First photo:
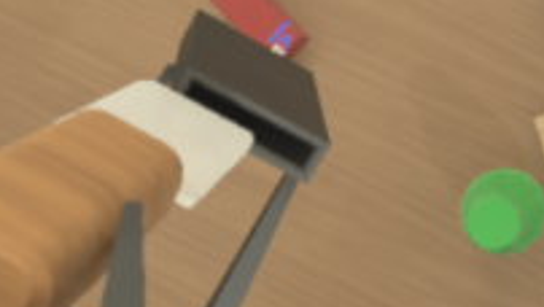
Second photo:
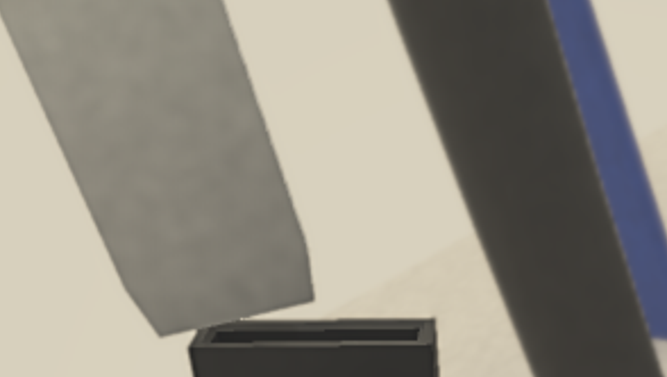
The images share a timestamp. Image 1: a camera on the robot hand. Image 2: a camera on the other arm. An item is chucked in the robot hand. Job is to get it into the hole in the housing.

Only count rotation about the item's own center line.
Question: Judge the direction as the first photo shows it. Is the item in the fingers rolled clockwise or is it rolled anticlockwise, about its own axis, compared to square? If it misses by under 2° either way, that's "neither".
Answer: clockwise
